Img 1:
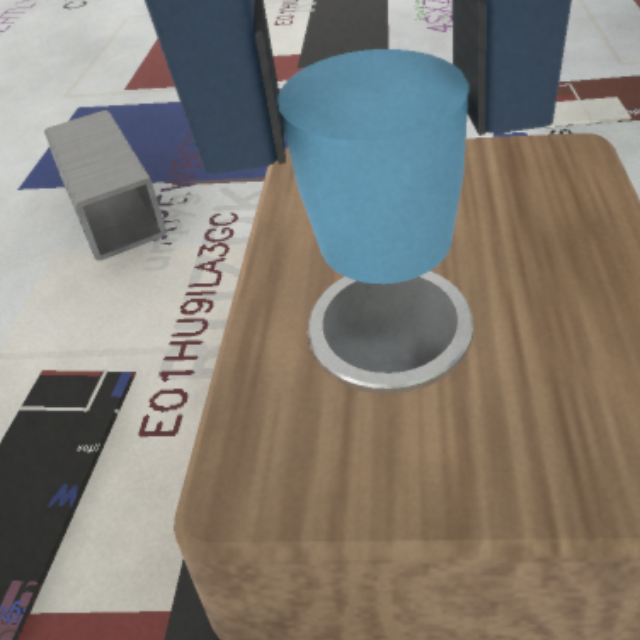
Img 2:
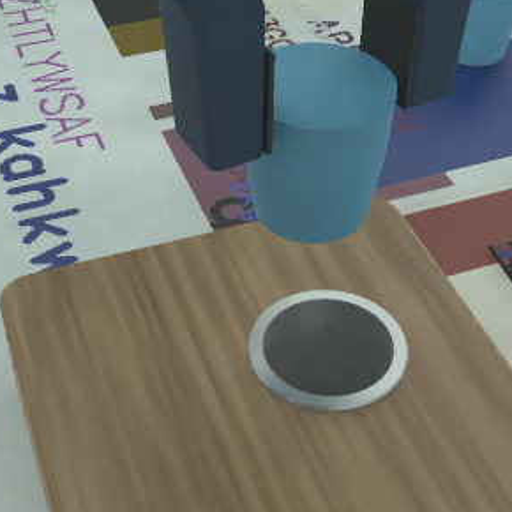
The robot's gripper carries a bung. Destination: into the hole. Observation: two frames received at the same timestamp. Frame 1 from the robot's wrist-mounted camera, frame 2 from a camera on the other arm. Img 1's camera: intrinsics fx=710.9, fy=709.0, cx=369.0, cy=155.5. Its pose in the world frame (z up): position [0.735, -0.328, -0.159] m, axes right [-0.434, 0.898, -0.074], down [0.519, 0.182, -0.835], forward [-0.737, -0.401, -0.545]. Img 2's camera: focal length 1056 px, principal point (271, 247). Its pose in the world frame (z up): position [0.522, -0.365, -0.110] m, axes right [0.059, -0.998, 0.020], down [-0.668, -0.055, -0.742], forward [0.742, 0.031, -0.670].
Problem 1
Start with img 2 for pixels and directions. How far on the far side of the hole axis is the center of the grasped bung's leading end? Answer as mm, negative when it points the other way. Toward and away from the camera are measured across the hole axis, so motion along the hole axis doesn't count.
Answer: 8
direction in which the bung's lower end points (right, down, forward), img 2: [-0.03, 0.74, 0.67]

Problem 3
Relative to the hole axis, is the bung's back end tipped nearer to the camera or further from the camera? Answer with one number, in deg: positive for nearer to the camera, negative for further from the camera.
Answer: 0
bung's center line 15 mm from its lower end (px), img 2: (315, 135)
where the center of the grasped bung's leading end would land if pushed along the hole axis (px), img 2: (304, 313)
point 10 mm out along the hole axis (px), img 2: (331, 306)
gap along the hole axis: 26 mm

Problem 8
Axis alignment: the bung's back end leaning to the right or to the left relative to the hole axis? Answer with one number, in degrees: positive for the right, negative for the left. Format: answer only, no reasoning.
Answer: 0
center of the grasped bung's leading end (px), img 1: (385, 237)
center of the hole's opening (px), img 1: (389, 319)
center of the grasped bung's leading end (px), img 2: (310, 205)
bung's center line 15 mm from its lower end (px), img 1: (378, 153)
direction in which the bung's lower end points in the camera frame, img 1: [0.08, 0.83, 0.55]
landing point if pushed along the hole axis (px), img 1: (395, 358)
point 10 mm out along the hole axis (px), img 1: (386, 277)

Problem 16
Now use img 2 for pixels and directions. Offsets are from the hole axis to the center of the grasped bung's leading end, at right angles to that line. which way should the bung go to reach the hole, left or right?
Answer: right

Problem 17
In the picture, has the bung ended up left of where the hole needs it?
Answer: Yes
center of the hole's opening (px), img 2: (328, 345)

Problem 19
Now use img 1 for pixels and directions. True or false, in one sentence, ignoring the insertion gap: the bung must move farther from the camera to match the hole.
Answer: True, it must move farther from the camera.
